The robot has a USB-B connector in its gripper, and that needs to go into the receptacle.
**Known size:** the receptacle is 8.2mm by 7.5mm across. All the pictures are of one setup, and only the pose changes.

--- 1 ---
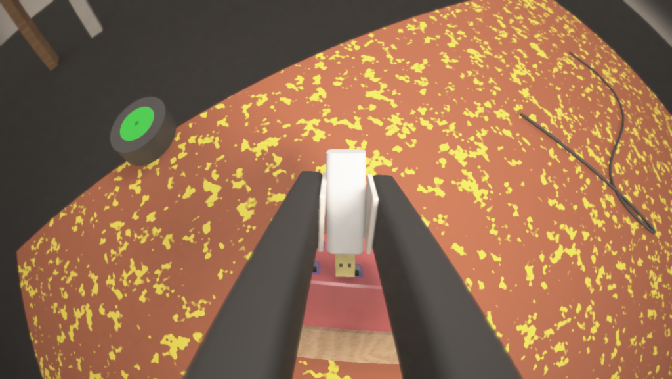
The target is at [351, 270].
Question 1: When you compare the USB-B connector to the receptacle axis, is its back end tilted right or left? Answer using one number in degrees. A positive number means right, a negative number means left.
-4
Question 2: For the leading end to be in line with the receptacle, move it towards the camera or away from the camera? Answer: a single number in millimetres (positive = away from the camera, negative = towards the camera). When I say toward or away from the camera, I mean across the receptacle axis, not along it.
4.1
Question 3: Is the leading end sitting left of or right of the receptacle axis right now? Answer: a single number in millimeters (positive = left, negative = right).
2.7
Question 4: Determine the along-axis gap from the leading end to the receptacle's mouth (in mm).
1.5

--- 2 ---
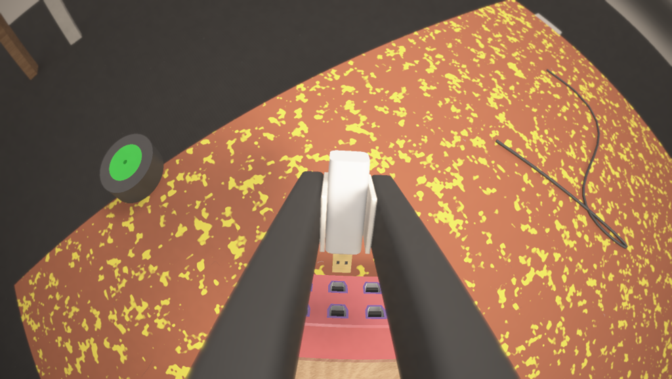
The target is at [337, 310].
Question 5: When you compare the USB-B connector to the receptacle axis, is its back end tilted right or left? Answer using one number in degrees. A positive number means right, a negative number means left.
0
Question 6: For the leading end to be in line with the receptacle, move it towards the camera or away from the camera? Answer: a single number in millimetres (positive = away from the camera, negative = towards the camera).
0.0
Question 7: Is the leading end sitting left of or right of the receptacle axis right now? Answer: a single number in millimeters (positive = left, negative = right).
0.0
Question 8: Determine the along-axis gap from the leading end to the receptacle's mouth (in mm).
28.4

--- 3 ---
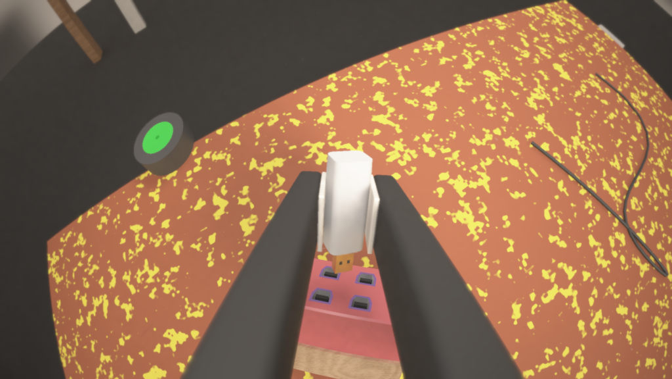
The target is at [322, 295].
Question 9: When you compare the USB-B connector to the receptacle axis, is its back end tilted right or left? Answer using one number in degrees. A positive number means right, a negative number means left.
0
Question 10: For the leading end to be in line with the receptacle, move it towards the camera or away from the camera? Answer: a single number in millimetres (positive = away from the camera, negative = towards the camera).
0.5
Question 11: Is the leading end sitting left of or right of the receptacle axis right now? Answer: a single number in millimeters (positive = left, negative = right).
-7.9
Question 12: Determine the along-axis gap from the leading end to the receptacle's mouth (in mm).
18.7

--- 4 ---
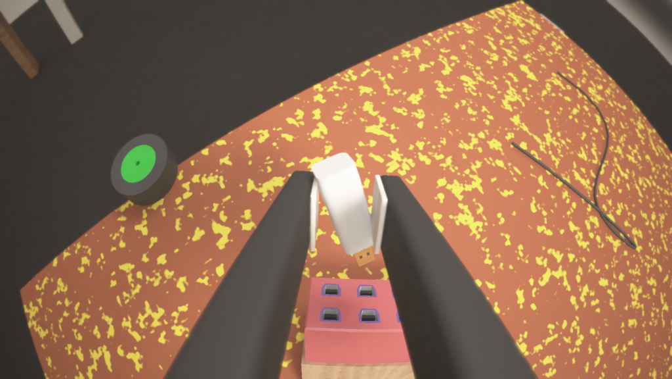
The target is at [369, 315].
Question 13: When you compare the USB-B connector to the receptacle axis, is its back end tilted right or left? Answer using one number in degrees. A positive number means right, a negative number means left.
-17
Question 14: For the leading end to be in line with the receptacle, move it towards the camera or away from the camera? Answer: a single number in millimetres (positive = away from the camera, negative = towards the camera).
-7.9
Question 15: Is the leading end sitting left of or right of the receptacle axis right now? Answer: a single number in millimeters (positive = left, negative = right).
6.4
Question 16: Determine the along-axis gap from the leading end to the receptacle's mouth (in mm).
29.4

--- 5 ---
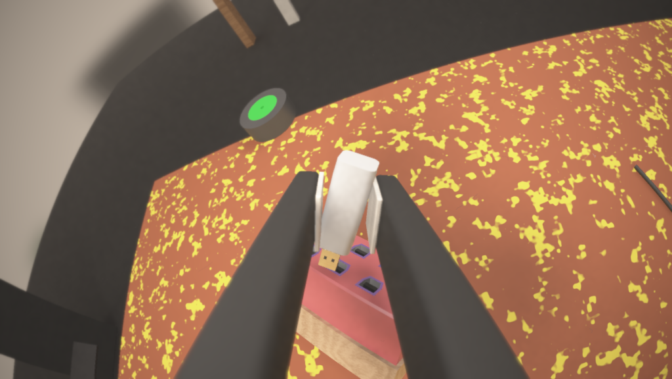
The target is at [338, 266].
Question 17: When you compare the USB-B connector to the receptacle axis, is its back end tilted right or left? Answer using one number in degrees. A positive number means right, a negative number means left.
10
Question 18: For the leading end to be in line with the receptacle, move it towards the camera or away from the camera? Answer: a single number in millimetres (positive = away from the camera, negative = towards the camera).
4.4
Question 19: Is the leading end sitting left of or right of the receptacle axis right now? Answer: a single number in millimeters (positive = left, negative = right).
4.4
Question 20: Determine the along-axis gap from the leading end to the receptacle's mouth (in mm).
5.0

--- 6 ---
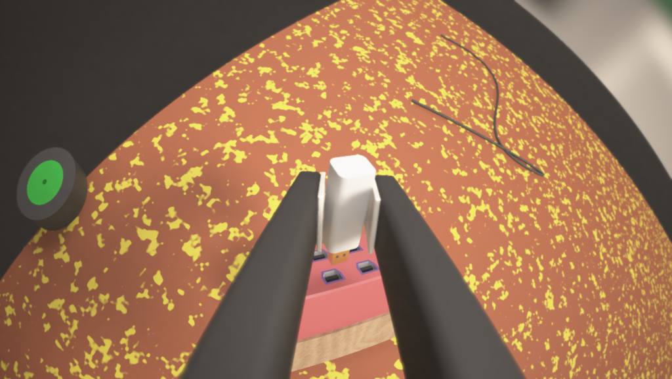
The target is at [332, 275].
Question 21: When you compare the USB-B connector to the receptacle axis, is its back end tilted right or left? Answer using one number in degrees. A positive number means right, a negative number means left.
6
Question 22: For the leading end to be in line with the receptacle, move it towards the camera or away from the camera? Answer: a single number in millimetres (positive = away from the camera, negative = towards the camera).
-0.2
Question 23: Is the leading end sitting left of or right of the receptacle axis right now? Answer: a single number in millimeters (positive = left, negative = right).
-1.8
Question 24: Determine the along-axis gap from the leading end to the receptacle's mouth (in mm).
11.1

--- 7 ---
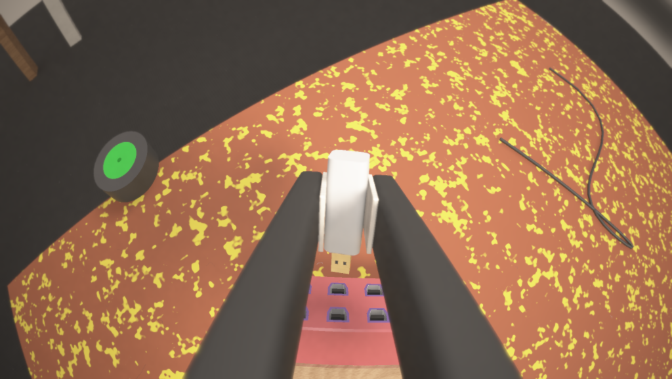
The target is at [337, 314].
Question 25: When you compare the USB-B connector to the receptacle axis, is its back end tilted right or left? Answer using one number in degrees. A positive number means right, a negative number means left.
0
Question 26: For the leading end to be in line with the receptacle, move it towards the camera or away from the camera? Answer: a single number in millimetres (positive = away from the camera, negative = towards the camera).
-6.4
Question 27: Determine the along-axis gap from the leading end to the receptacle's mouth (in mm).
23.5

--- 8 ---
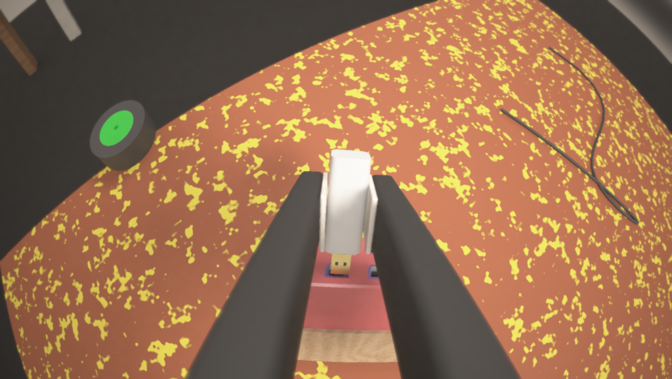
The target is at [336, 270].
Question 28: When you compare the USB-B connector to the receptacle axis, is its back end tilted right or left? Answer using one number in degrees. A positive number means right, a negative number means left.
1
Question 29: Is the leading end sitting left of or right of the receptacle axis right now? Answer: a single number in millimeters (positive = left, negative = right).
-1.4
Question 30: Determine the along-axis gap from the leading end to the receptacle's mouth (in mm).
0.4
